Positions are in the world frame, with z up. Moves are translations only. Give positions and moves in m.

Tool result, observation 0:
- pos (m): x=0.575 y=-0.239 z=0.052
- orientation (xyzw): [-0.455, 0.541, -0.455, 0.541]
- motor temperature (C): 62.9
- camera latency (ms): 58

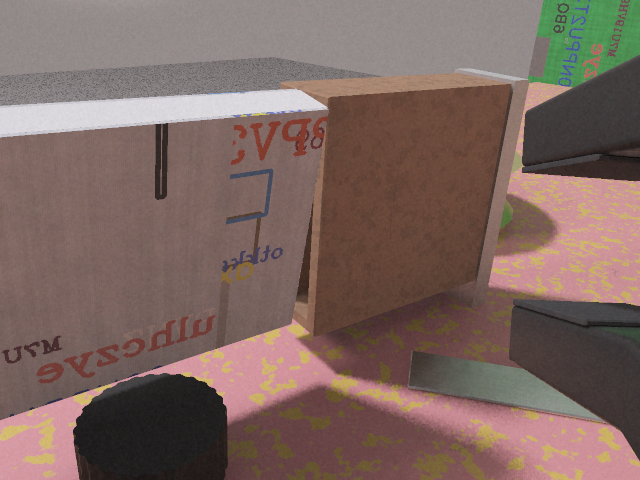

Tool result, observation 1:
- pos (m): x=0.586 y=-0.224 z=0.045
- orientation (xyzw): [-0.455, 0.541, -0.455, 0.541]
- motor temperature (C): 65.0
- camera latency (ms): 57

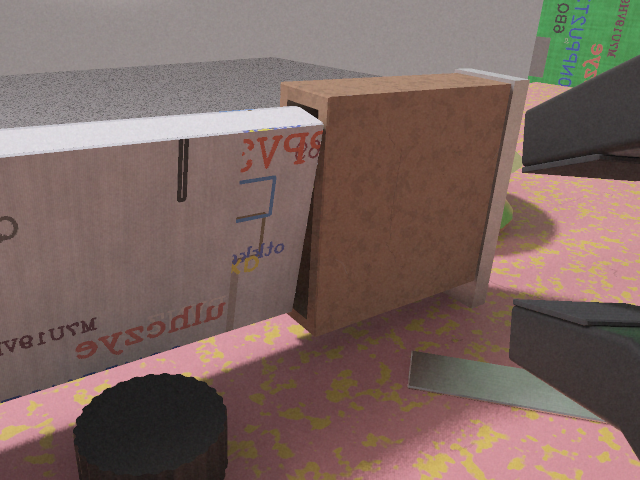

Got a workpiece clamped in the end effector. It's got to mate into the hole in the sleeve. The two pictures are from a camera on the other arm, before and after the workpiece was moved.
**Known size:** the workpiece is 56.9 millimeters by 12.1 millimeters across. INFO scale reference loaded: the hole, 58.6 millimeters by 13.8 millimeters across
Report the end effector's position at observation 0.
x=0.575 y=-0.239 z=0.052
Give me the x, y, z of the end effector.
x=0.586 y=-0.224 z=0.045
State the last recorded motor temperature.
65.0 C
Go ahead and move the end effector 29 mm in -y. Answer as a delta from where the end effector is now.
x=0.000 y=-0.029 z=0.000
